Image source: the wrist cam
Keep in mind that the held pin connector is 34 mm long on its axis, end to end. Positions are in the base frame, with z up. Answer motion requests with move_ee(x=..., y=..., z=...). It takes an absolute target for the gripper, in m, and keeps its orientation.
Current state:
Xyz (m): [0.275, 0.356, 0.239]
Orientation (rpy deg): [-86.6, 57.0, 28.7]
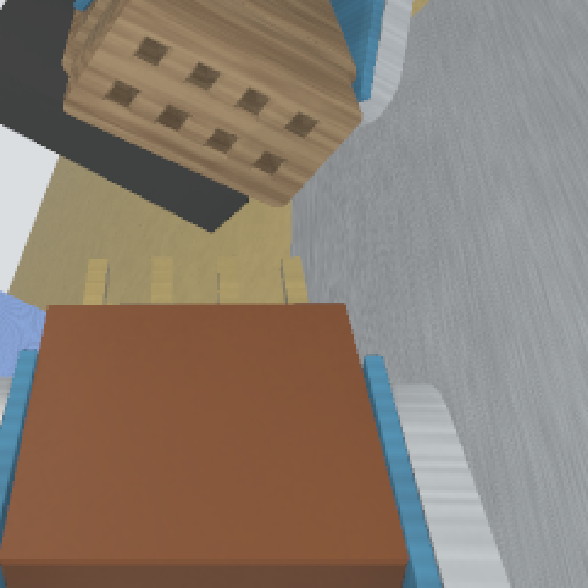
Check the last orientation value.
[-86.6, 57.0, 28.7]
